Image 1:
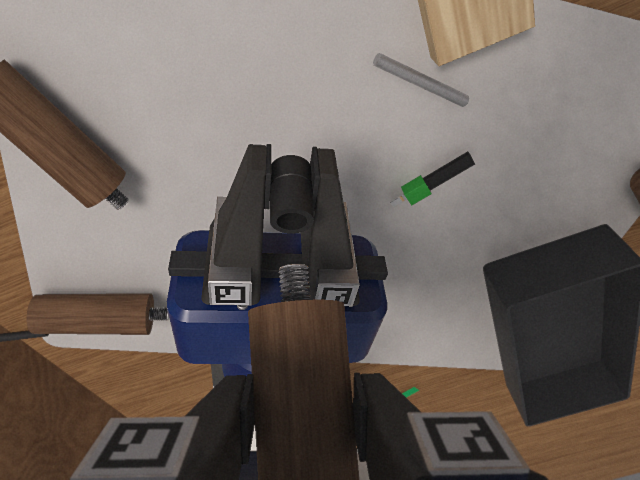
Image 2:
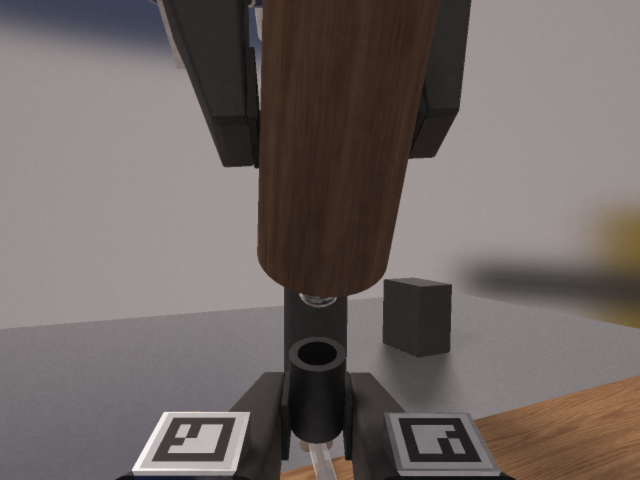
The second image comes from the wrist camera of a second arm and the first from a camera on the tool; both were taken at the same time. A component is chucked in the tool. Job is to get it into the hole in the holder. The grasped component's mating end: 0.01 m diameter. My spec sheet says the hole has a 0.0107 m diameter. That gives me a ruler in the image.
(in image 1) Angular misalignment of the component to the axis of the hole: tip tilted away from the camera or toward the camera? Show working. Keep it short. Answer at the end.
If it were straight, the component would be seen about 62° from end-on
It's seen about 76° from end-on
Its tail end leans 76 - 62 = 14° away from the camera, so its tip points toward the camera
Answer: toward

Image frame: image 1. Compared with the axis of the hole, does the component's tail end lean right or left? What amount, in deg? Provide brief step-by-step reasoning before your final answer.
Tip at [293, 267]
50 mm back along its center line: [305, 429]
If it were straight, that would be at [296, 429]
The difference has a component of 8.9 px right
At about 3.51 px/mm, that's 8.9 / 3.51 = 2.5 mm
Its tail end leans asin(2.5 / 50) = 3° that way, so its tip points left
Answer: right, 3°
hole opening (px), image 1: [291, 221]
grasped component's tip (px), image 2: [318, 294]
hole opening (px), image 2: [317, 353]
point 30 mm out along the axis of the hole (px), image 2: [317, 250]
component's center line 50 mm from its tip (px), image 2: [339, 100]
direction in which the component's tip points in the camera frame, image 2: [-0.08, 0.80, 0.59]
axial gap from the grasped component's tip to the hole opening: 18.0 mm
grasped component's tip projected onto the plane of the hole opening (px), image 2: [317, 353]
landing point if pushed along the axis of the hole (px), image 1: [292, 222]
